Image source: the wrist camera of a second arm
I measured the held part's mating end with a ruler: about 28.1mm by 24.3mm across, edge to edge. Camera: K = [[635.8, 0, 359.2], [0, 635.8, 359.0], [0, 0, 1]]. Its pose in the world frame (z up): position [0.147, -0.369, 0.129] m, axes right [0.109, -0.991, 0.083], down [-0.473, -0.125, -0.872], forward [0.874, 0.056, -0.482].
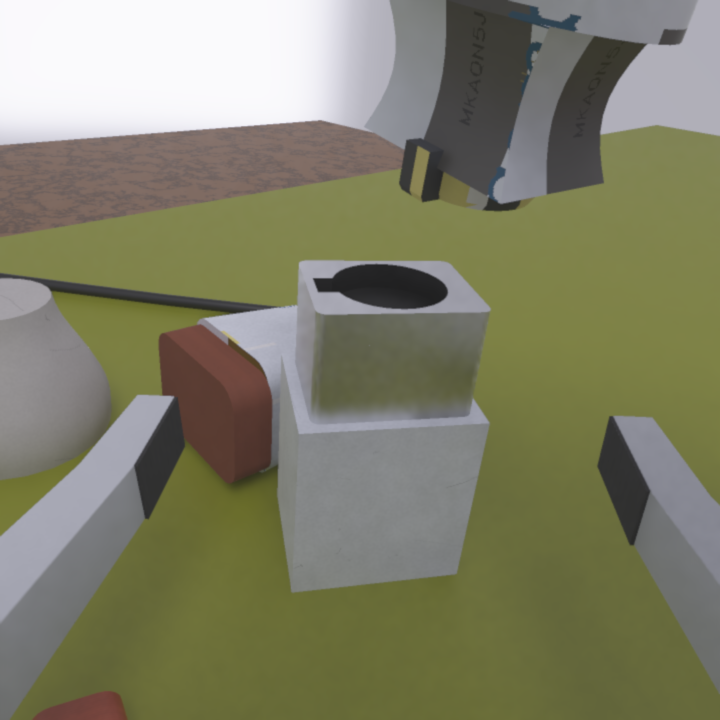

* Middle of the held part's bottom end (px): [472, 185]
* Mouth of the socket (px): [390, 284]
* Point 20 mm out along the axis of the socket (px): [400, 196]
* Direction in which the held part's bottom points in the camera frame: [-0.13, 0.79, 0.60]
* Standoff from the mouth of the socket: 25.6 mm
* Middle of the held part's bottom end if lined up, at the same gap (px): [403, 168]
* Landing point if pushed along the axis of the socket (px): [451, 306]
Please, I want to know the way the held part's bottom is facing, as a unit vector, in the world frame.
[0.13, 0.06, -0.99]
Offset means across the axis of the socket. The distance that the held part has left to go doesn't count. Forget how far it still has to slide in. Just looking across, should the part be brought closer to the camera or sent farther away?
farther away
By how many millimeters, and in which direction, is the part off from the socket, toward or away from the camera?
7.9 mm toward the camera
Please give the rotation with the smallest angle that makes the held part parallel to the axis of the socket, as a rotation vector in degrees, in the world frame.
[-3, 8, 0]
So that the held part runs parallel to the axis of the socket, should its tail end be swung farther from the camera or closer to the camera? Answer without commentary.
Farther
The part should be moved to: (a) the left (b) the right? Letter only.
a
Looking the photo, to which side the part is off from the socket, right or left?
Right
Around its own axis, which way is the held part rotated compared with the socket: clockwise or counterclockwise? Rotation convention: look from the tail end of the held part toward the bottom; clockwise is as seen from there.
Counterclockwise
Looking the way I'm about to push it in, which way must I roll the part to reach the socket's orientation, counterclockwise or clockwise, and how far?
Clockwise, 24°.
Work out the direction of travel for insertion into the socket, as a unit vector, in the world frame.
[0.00, 0.00, -1.00]
